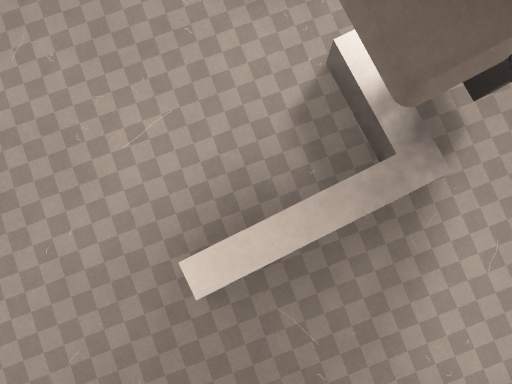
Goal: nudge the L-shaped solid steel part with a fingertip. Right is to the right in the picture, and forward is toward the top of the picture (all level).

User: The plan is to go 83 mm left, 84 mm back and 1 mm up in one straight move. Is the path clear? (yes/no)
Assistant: no
